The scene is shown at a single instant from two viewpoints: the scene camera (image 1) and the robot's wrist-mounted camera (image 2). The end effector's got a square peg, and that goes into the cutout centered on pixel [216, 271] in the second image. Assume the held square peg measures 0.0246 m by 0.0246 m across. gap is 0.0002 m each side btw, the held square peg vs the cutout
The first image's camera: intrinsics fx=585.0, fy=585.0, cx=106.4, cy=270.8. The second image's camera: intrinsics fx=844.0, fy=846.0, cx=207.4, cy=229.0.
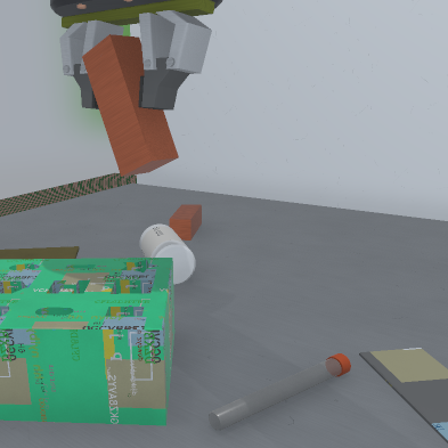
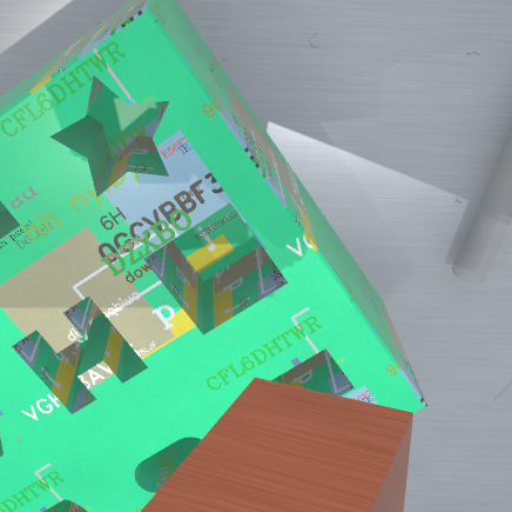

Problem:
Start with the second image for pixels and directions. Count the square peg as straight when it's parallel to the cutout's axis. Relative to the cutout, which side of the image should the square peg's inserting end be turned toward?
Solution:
Left

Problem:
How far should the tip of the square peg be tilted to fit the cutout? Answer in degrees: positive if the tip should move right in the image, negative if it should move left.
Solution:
-24°

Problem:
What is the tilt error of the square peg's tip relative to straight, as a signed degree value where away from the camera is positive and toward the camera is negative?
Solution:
+7°

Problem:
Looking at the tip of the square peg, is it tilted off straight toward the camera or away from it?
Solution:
Away

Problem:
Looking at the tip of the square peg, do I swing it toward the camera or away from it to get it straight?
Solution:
Toward

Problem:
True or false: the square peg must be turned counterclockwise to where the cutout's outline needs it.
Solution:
True

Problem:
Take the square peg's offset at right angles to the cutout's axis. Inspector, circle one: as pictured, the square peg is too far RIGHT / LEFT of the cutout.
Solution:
Right

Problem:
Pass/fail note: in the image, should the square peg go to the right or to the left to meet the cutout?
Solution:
To the left
